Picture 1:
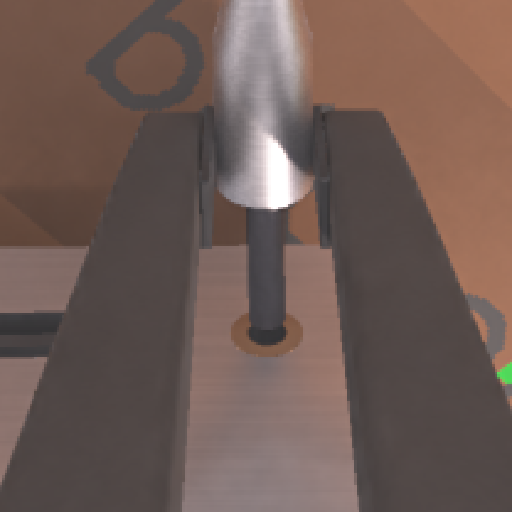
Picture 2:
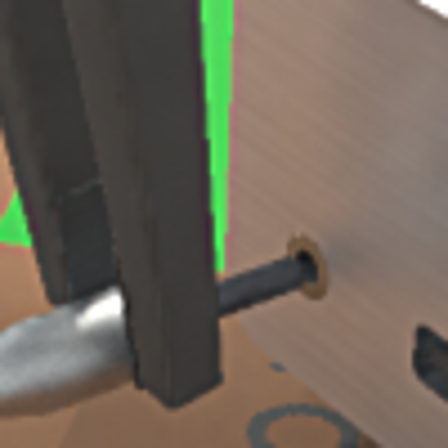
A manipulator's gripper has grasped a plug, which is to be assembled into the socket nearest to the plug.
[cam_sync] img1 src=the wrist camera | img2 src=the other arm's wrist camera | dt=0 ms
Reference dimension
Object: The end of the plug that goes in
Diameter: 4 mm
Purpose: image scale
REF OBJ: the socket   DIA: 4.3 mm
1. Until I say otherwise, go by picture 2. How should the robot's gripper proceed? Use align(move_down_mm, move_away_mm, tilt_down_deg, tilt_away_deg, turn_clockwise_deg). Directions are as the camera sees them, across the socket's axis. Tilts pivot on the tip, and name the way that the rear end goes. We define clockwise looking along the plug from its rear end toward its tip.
align(0.0, 0.0, 0, 0, 0)
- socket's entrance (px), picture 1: (266, 332)
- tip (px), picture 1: (267, 322)
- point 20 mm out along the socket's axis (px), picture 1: (264, 174)
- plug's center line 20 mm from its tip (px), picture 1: (264, 163)
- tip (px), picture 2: (297, 271)
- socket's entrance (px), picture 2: (307, 267)
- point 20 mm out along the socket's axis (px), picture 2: (158, 322)
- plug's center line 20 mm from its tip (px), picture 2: (147, 326)
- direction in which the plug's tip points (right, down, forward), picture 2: [0.80, -0.29, 0.52]
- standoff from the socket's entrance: 1 mm
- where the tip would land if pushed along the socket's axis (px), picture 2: (307, 267)
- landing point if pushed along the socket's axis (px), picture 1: (267, 332)
